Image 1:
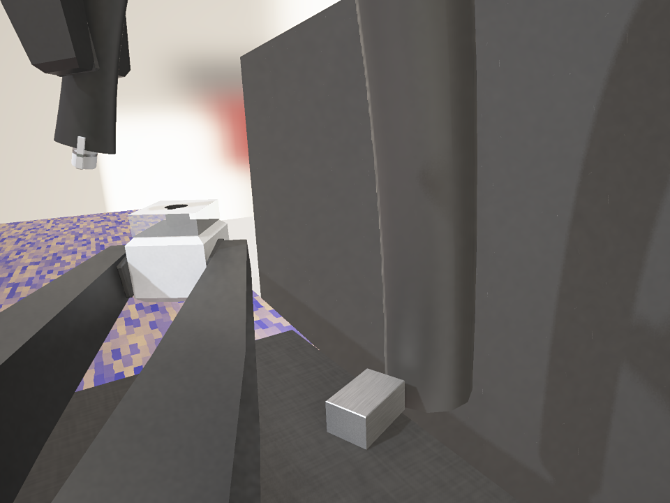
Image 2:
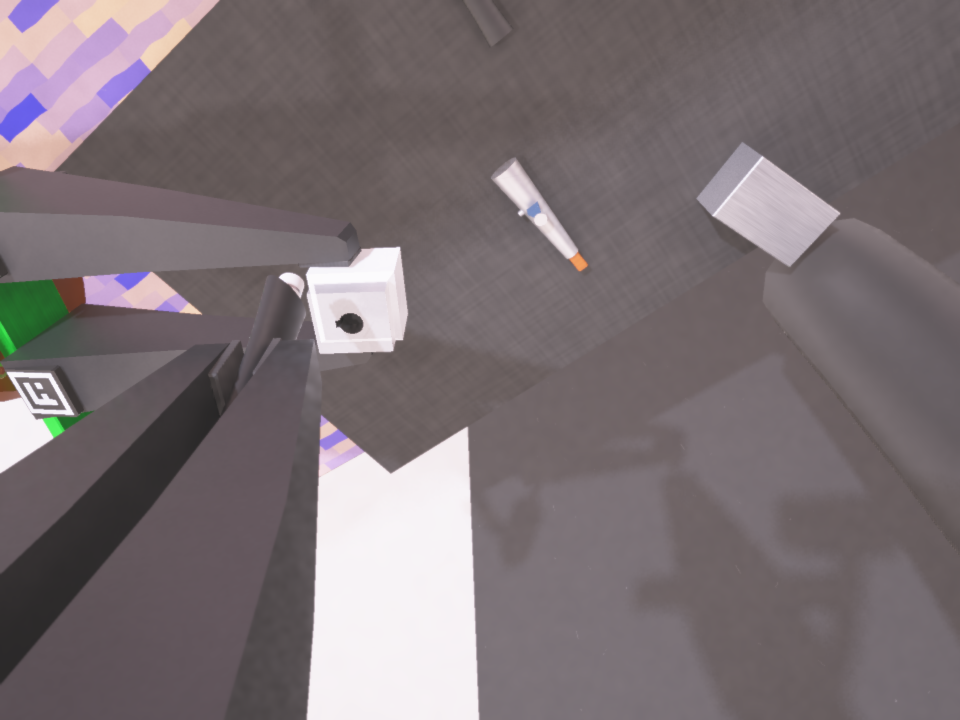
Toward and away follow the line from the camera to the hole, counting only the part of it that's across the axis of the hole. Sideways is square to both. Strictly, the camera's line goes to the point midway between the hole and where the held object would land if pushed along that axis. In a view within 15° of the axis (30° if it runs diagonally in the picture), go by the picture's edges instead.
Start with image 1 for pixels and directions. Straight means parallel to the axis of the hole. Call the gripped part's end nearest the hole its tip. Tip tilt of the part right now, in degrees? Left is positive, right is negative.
+14.4°

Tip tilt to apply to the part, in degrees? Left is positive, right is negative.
-14.4°

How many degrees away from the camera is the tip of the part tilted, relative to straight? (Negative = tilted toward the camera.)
12.6°

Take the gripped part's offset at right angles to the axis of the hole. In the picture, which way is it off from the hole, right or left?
left

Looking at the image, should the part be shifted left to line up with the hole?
No

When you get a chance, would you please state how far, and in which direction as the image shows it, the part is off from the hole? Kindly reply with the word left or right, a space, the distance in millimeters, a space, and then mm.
left 20 mm
